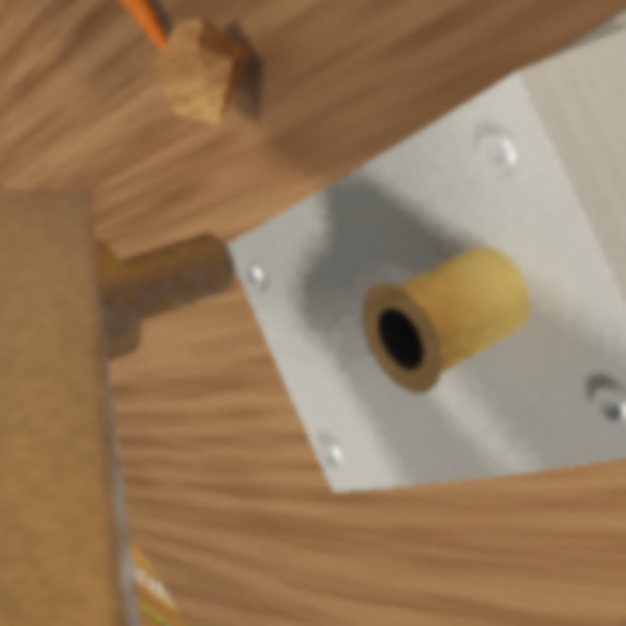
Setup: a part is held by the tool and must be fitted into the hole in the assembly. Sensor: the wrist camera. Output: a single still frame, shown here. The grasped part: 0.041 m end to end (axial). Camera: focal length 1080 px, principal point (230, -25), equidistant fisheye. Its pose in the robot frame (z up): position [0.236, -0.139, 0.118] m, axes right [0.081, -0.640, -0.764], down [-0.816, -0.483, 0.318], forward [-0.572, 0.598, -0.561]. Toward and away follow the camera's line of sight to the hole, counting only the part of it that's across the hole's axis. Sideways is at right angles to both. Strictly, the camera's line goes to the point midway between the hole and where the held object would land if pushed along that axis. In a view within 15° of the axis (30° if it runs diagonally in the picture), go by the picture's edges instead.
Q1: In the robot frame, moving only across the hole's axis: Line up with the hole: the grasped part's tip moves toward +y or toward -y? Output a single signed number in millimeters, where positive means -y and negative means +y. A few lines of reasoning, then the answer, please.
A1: Move toward the bottom of the picture ≈ 12.9 mm, along [-0.50, -0.85, 0.14]
Move away from the viewer ≈ -3.5 mm, along [-0.86, 0.51, 0.00]
y: 12.9 × -0.85 + -3.5 × 0.51 = -12.8 mm
=> +12.8

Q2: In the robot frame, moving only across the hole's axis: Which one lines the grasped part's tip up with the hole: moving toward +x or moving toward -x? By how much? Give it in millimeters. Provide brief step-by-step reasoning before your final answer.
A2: Move toward the bottom of the picture ≈ 12.9 mm, along [-0.50, -0.85, 0.14]
Move away from the viewer ≈ -3.5 mm, along [-0.86, 0.51, 0.00]
x: 12.9 × -0.5 + -3.5 × -0.86 = -3.4 mm
=> -x, 3.4 mm

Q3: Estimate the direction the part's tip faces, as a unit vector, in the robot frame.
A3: [-0.10, -0.14, -0.98]

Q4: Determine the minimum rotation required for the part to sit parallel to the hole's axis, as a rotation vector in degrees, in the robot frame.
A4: [1, -2, 0]

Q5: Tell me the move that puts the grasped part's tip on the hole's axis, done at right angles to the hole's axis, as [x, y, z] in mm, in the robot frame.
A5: [-3.5, -12.8, 1.8]

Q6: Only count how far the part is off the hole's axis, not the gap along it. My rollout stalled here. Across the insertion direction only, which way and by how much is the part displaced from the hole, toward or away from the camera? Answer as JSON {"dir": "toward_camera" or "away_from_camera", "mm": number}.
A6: {"dir": "away_from_camera", "mm": 3.5}

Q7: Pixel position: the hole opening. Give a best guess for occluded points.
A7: (400, 339)

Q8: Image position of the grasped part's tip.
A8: (222, 259)

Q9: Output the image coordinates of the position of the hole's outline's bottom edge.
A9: (415, 370)

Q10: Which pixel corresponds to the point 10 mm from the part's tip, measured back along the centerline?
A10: (122, 293)

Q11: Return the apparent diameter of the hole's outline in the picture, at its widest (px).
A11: 69 px

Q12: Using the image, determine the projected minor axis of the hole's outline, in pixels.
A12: 39 px

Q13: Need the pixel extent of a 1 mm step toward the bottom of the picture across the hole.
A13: 11.0

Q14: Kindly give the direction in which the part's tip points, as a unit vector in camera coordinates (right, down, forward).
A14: [0.84, -0.16, 0.53]

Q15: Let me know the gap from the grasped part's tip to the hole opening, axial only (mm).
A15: 11.2 mm

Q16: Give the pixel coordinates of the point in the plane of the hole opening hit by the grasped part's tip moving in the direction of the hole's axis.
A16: (323, 219)

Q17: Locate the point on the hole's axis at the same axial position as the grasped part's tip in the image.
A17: (300, 388)
